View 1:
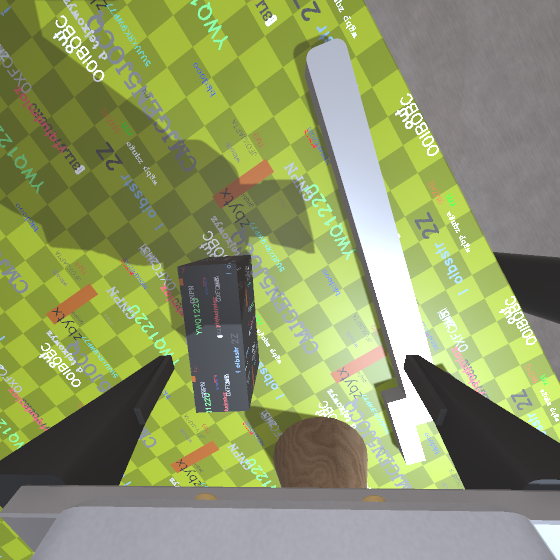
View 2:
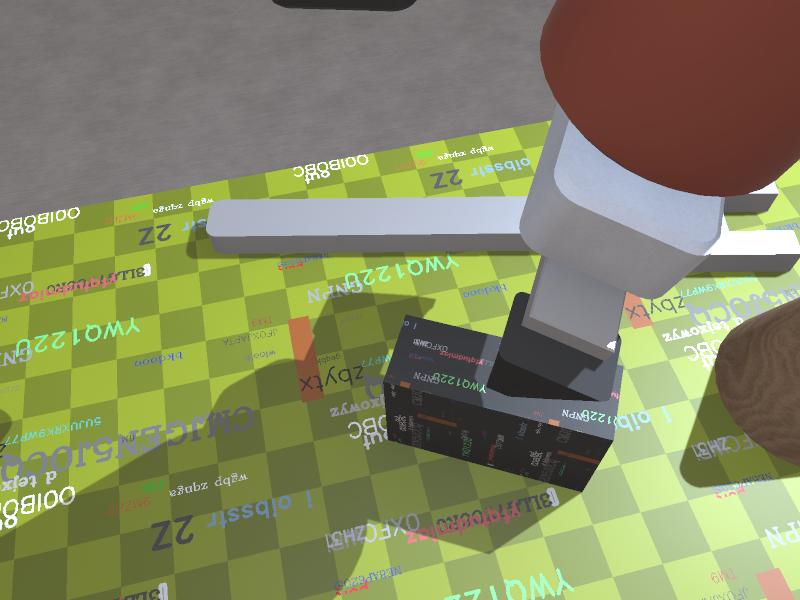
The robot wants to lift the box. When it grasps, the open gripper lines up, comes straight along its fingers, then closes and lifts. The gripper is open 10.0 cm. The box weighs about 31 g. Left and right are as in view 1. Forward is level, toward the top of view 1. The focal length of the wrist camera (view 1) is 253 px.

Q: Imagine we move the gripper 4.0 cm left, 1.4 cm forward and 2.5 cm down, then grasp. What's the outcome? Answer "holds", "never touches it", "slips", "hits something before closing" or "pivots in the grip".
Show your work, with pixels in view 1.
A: Open fingertips: (117, 312) and (307, 311)
Their height above the table: 4.8 cm
Way in: clear.
The fingers overlap it by 0.6 cm from their tips.
Width at the pads: 2.8 cm
Once gripped, the pads press on it head-on.
Weight: about 31 g
Center of mass: (226, 324)
The pads can hold that.
Answer: holds

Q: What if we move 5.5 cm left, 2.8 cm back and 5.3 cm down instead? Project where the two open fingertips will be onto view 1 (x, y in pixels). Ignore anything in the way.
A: (130, 360) and (279, 359)

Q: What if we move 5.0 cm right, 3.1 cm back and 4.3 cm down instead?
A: (287, 374) and (450, 374)

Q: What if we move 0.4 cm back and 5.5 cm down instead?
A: (210, 325) and (364, 324)

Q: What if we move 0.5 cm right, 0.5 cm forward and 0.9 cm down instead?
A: (190, 343) and (407, 342)
